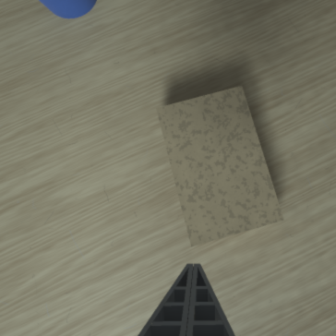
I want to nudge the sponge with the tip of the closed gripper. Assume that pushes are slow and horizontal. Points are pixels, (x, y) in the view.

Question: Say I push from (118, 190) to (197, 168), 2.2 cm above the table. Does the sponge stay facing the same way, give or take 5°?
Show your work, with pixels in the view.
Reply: In the view, it goes mostly right.
The center of mass is at (217, 164).
The push's line passes through the center of mass.
Pushing right, through the center of mass, slides it with almost no turn.
Answer: Yes.
